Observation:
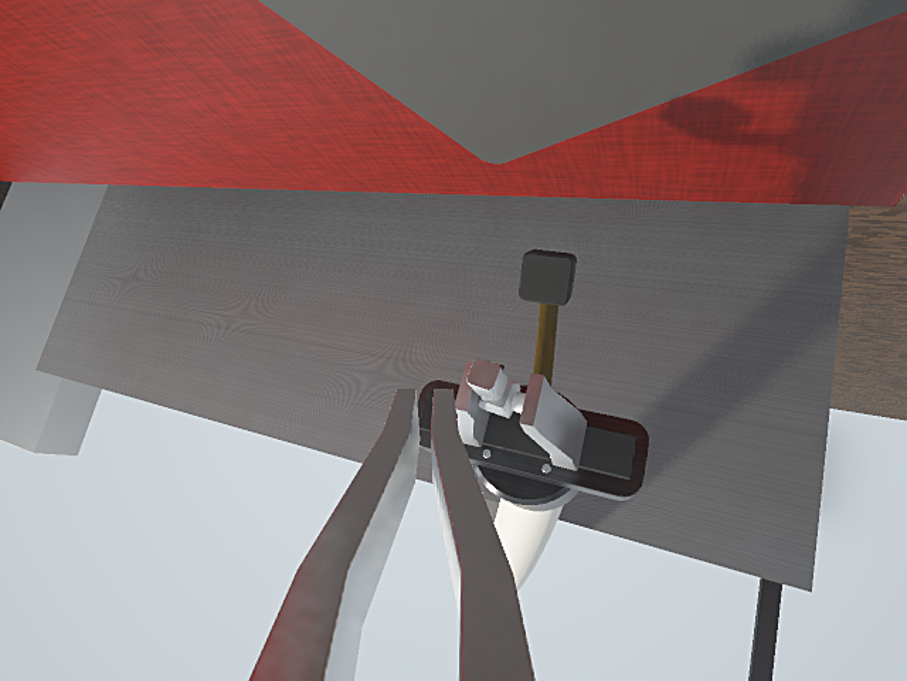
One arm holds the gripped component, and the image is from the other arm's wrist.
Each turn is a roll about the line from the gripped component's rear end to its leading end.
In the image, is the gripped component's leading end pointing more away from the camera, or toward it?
Toward

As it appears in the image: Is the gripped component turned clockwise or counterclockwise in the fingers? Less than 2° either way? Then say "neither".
Clockwise
